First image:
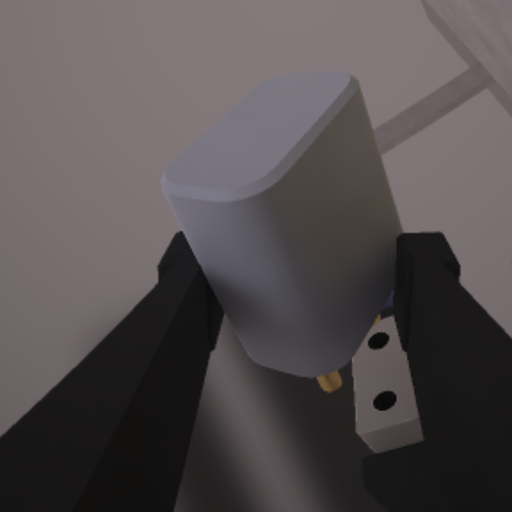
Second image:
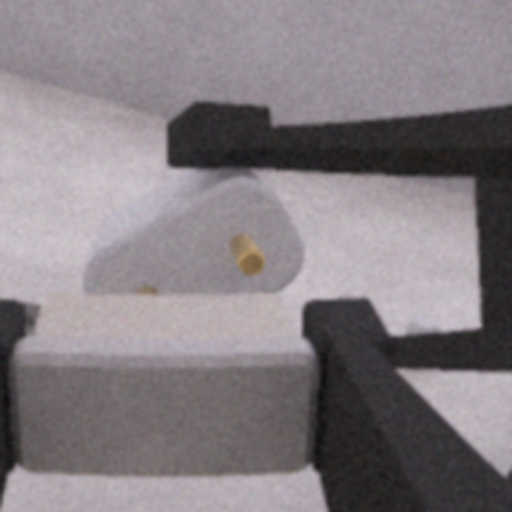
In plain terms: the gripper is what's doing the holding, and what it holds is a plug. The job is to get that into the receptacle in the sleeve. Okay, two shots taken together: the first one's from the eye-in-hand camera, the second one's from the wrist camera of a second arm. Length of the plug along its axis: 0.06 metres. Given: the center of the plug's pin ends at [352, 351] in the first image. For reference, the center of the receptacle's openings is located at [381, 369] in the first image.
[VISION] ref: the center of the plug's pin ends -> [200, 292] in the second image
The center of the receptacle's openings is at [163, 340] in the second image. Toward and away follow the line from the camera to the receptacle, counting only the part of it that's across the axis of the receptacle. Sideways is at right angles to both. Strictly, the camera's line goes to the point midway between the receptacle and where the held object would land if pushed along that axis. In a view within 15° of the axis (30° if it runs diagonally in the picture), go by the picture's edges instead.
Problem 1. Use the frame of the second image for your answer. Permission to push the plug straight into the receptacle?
No. Tilt the plug's tail end 8° towards the camera, pivoting on its tip. Turn it 29° counterclockwise, as seen from its tail end. Move the plug 5.9 mm left and 0.6 mm away from the camera. Then guide it straight in.
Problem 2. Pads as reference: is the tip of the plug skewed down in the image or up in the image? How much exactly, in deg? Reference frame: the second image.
17° down
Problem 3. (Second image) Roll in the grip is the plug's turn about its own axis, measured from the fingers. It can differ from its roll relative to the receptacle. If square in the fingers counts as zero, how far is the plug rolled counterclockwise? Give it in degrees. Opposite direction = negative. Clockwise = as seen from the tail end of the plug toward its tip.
-30
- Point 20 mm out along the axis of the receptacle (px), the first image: [348, 321]
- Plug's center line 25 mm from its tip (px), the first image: [320, 272]
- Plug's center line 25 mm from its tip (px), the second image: [192, 261]
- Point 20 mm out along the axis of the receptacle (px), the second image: [163, 289]
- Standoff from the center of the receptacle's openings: 16.3 mm
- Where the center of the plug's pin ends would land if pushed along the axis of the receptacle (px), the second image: [204, 334]
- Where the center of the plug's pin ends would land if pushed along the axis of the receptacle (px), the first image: [380, 389]
